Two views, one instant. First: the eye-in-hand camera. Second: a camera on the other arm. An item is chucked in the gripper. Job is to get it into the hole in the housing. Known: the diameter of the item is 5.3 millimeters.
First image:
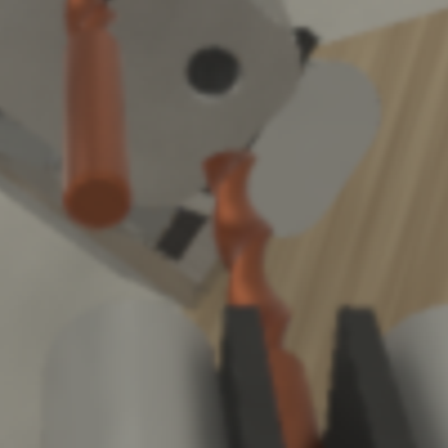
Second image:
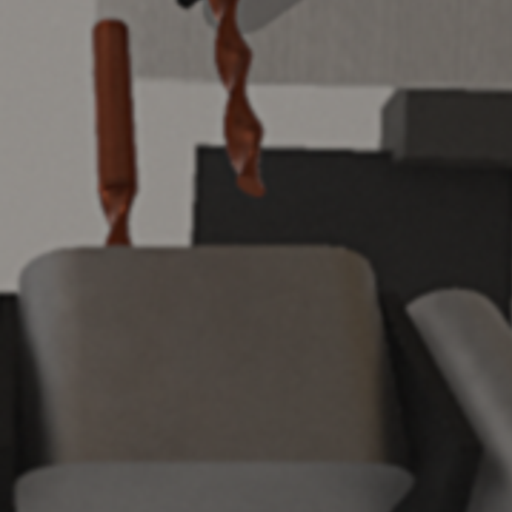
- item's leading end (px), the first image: (229, 161)
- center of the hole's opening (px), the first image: (213, 73)
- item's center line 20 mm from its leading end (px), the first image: (251, 272)
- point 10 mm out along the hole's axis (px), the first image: (221, 115)
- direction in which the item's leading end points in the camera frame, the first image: [-0.02, -0.50, 0.86]
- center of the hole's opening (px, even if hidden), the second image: (270, 326)
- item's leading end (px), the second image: (251, 186)
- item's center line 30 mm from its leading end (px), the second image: (228, 15)
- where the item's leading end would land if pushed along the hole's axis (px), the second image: (270, 326)
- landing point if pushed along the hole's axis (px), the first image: (213, 73)
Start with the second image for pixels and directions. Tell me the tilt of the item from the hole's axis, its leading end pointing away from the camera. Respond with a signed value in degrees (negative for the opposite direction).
-0.1
